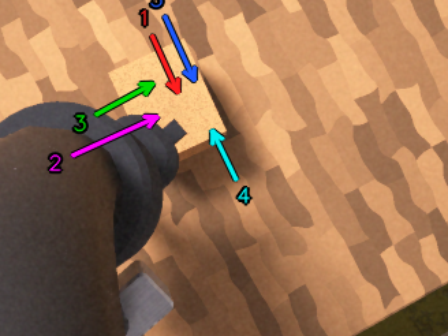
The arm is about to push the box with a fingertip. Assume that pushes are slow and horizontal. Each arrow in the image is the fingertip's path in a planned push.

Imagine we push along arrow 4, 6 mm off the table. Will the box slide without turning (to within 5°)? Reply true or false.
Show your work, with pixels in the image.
The push goes from [235, 179] to [212, 131].
In the image, it goes mostly up.
The center of mass is at [170, 109]. Projected to the push's height, it's at [173, 114].
The push's line passes right of the center of mass.
Pushing up, right of the center of mass, turns it counterclockwise.
Answer: false
